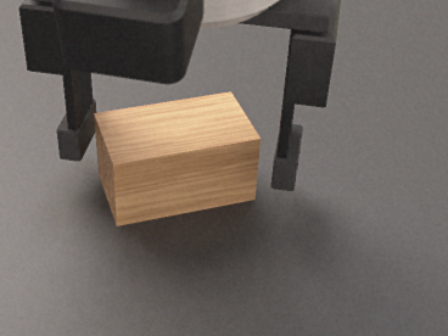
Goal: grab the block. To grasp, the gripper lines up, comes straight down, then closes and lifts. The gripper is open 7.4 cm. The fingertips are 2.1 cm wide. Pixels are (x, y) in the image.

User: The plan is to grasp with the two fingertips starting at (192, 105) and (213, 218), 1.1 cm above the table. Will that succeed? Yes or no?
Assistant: Yes
